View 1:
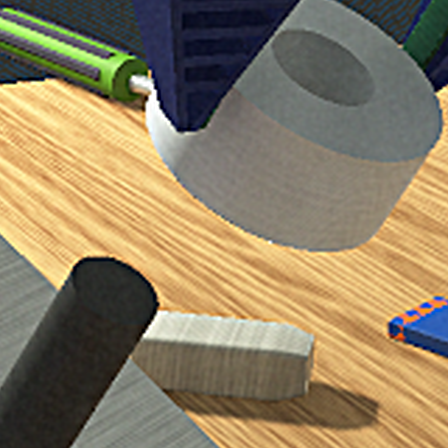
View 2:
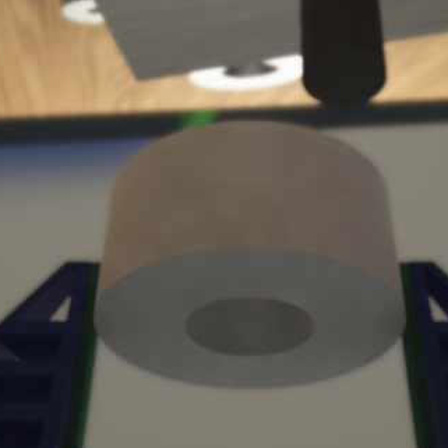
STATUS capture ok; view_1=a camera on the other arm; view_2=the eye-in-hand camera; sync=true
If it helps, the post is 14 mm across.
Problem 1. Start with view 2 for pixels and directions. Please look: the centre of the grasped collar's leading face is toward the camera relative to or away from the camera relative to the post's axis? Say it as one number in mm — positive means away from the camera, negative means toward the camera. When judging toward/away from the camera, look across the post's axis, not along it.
-1.1

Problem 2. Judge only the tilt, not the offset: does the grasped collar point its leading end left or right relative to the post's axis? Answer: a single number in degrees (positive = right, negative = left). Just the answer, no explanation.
-2.1

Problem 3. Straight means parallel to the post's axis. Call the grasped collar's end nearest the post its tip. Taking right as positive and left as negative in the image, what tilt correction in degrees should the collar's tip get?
2.1°

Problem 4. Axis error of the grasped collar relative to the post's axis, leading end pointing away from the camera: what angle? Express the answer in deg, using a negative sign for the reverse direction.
-0.2
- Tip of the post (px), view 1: (115, 289)
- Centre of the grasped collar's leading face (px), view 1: (268, 158)
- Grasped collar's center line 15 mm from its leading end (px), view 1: (314, 82)
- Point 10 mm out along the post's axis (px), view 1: (145, 242)
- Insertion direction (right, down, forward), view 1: [-0.51, 0.74, 0.44]
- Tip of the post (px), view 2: (344, 78)
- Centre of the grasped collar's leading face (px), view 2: (249, 207)
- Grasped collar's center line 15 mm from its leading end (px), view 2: (249, 306)
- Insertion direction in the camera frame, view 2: [0.04, -0.74, 0.68]
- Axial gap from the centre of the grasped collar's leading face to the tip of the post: 25.8 mm
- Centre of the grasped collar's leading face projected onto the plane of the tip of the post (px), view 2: (255, 74)
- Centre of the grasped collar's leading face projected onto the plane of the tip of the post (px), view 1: (188, 280)

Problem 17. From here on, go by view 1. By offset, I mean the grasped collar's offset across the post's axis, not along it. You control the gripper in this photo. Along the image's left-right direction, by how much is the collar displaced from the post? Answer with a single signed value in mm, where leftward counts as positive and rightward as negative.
-8.4 mm
